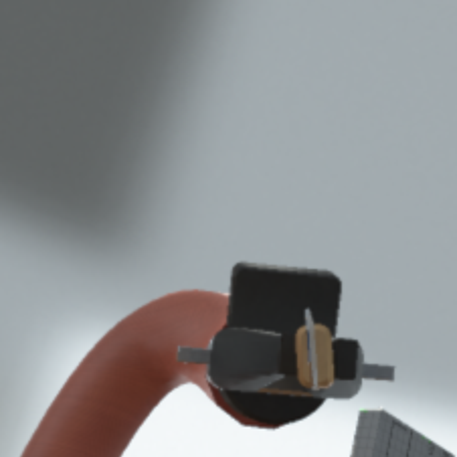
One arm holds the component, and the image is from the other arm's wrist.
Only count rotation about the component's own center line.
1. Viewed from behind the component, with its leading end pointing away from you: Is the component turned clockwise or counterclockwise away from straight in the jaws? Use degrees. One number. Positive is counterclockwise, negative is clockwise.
-8.7
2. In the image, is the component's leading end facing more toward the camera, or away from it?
toward
